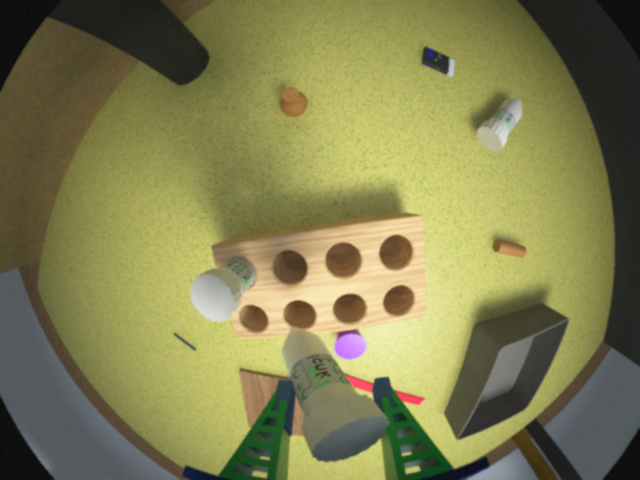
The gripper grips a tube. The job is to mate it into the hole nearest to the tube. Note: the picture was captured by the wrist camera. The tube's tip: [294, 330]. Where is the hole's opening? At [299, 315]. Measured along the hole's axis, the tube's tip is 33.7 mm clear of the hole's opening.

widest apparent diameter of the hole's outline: 33 px
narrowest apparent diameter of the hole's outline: 28 px
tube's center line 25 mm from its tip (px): [303, 350]
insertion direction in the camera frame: [0.00, -0.18, 0.98]
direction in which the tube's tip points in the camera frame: [-0.36, -0.17, 0.92]
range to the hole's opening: 19.6 cm
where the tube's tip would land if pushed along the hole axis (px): [299, 309]
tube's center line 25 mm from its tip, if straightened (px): [288, 351]
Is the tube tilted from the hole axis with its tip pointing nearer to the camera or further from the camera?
further
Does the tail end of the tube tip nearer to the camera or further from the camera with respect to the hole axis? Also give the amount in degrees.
6 degrees nearer
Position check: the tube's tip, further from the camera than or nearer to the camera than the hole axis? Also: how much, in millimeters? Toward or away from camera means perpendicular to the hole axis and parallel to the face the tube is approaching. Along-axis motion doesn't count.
6.0 mm nearer
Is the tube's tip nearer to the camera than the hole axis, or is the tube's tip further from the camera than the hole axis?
nearer
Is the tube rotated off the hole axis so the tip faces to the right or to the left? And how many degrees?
20 degrees left
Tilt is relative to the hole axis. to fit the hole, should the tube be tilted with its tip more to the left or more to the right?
right
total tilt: 21 degrees
